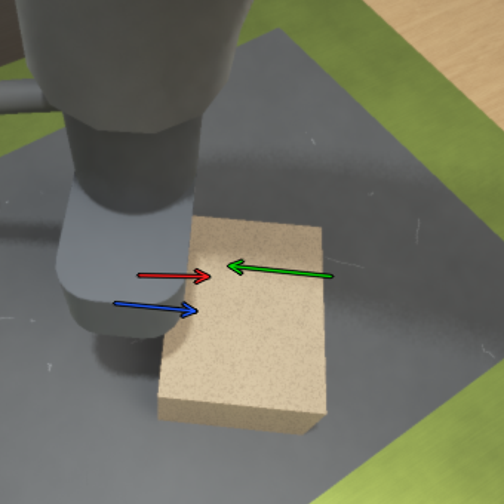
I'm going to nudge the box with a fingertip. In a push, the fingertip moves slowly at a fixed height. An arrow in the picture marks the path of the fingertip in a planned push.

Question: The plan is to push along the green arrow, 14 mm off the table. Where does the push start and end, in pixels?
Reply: From (331, 276) to (229, 265)

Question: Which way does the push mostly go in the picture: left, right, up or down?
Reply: left

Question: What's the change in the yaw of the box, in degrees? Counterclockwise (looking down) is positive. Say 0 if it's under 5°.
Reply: 36
